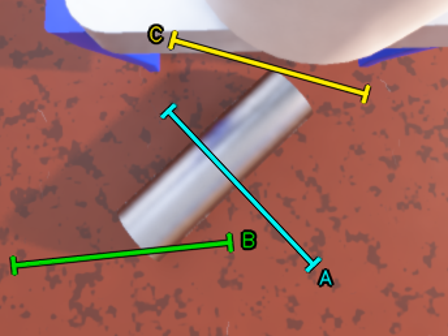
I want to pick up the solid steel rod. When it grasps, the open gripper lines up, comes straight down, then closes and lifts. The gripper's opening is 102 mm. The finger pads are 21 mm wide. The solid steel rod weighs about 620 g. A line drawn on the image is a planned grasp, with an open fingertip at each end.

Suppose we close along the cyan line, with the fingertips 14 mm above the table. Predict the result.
It's held firmly, and lifts cleanly.
